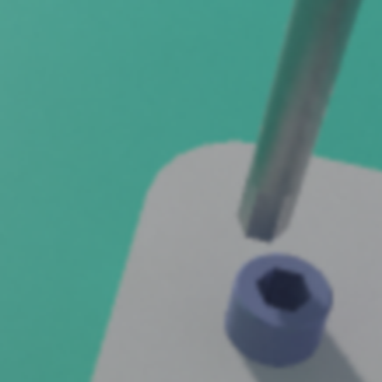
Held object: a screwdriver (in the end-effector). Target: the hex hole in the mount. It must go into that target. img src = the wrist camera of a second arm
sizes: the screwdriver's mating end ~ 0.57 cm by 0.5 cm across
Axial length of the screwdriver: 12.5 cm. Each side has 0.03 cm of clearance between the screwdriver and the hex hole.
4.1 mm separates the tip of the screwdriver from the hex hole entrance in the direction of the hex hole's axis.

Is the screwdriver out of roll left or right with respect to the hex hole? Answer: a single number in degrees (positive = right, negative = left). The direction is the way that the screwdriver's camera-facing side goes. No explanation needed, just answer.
-1
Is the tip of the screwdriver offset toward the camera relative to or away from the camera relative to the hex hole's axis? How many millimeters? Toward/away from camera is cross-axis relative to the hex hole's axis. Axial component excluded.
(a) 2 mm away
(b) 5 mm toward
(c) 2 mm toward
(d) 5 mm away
d
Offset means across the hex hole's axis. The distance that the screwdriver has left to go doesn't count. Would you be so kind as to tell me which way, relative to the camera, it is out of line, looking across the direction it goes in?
Away from the camera
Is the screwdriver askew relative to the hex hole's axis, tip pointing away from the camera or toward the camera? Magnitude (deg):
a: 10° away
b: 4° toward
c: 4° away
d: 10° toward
a
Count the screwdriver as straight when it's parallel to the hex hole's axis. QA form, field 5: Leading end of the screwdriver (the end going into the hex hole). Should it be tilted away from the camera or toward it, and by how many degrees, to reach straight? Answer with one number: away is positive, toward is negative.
-10°
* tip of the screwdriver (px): x=261, y=223
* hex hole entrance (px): x=283, y=289
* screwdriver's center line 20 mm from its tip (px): x=293, y=117
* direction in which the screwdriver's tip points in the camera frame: [-0.03, 0.52, 0.85]
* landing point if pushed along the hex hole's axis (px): x=255, y=247
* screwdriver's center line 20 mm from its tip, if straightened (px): x=296, y=92
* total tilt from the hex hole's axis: 10°
